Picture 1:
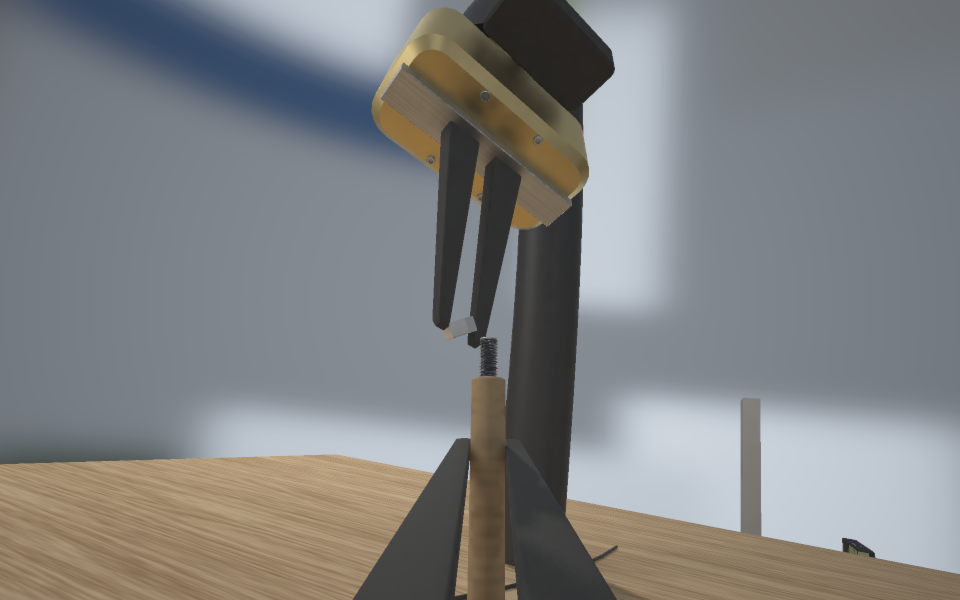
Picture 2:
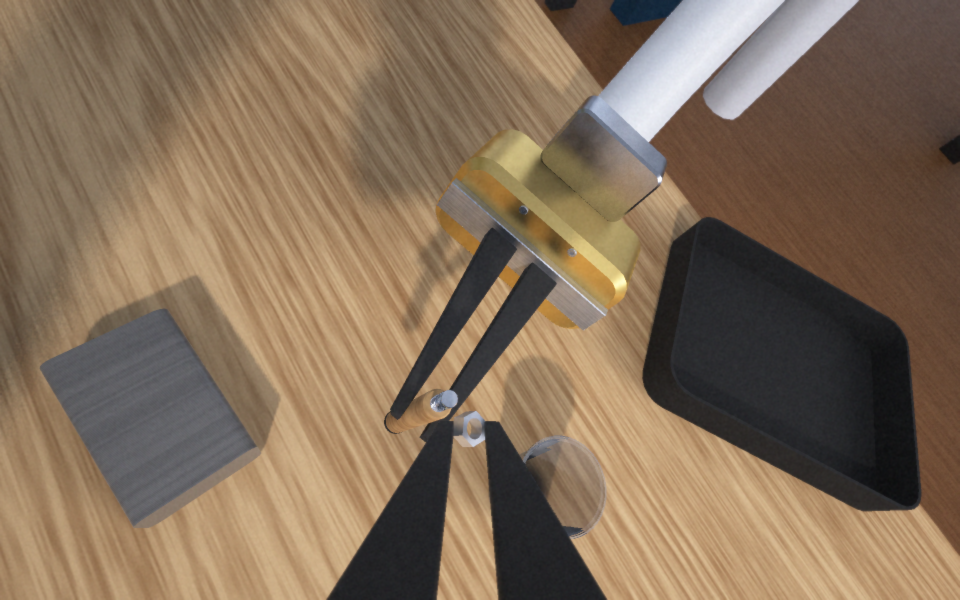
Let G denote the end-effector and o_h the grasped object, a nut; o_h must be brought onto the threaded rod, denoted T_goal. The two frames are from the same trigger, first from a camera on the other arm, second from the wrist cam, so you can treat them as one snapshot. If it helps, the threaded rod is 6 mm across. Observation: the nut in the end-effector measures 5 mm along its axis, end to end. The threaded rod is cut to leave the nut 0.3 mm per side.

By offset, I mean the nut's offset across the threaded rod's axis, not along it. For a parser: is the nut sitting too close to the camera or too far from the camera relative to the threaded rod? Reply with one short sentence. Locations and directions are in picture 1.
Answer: It is too far from the camera.
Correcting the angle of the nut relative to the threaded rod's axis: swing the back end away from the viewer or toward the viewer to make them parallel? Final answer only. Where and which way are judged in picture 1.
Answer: away
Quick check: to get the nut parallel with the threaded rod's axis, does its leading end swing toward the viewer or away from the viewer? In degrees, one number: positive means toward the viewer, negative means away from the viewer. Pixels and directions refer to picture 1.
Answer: 11
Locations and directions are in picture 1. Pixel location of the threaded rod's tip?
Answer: (488, 338)
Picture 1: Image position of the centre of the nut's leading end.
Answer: (461, 335)
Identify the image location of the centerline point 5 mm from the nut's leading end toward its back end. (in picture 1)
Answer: (457, 321)
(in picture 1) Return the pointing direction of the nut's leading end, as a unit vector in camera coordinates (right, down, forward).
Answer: [0.31, 0.95, -0.07]
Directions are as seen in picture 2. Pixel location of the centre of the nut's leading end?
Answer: (463, 429)
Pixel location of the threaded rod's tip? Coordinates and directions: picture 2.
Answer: (449, 398)
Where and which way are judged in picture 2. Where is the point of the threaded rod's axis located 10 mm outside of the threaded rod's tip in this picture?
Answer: (460, 394)
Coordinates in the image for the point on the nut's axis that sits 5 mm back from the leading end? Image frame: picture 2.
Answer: (474, 428)
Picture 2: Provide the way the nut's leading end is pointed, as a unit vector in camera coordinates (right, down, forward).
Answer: [-0.69, 0.21, 0.69]
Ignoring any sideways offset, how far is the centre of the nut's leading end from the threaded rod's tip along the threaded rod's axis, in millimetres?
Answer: 1.8 mm
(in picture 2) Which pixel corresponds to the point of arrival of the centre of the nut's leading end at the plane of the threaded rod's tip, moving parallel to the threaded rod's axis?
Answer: (461, 429)
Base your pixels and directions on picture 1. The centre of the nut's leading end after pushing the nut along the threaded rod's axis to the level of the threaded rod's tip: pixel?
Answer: (461, 341)
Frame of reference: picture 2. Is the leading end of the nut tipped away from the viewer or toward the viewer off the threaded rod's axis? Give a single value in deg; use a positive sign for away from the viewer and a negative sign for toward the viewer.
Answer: -20
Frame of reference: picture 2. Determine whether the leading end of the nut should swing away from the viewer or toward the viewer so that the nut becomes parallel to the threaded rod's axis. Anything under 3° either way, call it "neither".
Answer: away
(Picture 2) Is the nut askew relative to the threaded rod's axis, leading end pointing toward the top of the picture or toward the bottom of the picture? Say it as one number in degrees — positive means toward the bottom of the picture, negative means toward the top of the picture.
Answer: -9
